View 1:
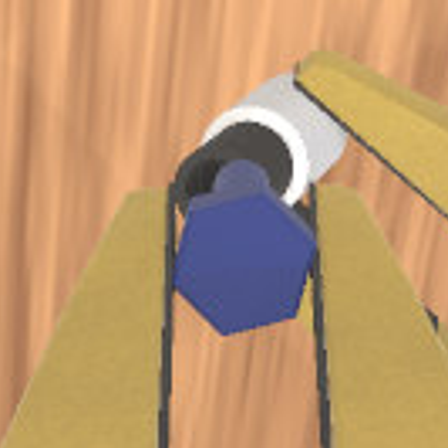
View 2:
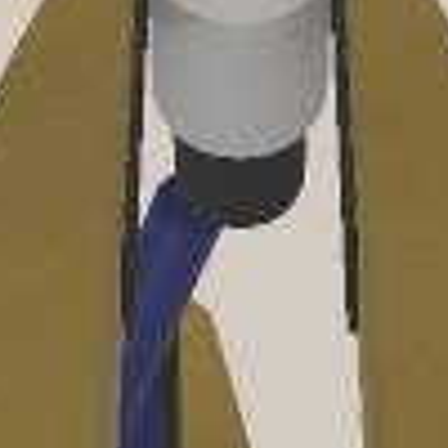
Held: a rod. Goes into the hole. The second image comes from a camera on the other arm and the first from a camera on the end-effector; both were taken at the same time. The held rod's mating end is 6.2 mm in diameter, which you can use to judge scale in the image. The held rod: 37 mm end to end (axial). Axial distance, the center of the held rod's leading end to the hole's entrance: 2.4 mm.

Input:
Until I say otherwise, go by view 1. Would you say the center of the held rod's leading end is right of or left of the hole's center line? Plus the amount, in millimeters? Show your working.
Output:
Leading end at x=241, y=187, hole at x=216, y=193
Gap along the axis ≈ 2.4 mm
Pushed straight in, it lands at x=248, y=181
Its miss has a component of 32.4 px right
Scale that way ≈ 8.46 px/mm
Offset = 32.4 / 8.46 = 3.8 mm
Answer: right, 3.8 mm
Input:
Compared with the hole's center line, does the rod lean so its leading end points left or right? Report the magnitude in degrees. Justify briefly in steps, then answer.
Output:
Leading end at x=241, y=187
30 mm back along its center line: x=242, y=248
If it were straight, that would be at x=146, y=270
The difference has a component of 91.4 px right
At about 9.78 px/mm, that's 91.4 / 9.78 = 9.3 mm
Its tail end leans asin(9.3 / 30) = 18° that way, so its leading end points left
Answer: left, 18°
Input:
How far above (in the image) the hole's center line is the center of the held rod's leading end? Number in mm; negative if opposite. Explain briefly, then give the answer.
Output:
Leading end at x=241, y=187, hole at x=216, y=193
Gap along the axis ≈ 2.4 mm
Pushed straight in, it lands at x=248, y=181
Its miss has a component of 14.7 px up in the image
Scale that way ≈ 8.6 px/mm
Offset = 14.7 / 8.6 = 1.7 mm
Answer: 1.7
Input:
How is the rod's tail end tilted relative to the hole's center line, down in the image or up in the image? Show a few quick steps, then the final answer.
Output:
Leading end at x=241, y=187
30 mm back along its center line: x=242, y=248
If it were straight, that would be at x=146, y=270
The difference has a component of 26.3 px up in the image
At about 9.91 px/mm, that's 26.3 / 9.91 = 2.7 mm
Its tail end leans asin(2.7 / 30) = 5° that way, so its leading end points down in the image
Answer: up
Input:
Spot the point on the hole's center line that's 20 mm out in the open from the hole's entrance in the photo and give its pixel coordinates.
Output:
x=154, y=246
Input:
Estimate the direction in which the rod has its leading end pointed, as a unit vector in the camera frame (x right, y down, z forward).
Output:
[-0.03, -0.13, 0.99]
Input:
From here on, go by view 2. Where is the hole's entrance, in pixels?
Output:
x=240, y=173
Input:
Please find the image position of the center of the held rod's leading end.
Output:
x=191, y=203
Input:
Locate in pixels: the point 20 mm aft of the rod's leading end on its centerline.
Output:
x=128, y=346
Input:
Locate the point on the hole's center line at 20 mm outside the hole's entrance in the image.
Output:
x=240, y=291
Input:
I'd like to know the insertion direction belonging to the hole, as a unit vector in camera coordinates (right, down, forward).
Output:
[0.00, -0.64, -0.77]
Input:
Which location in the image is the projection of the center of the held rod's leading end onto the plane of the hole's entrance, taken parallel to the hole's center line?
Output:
x=191, y=188
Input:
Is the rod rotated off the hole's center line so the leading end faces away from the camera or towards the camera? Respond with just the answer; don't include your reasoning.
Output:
away
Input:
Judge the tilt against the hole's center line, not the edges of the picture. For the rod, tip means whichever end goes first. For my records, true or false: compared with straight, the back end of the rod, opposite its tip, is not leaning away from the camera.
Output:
True
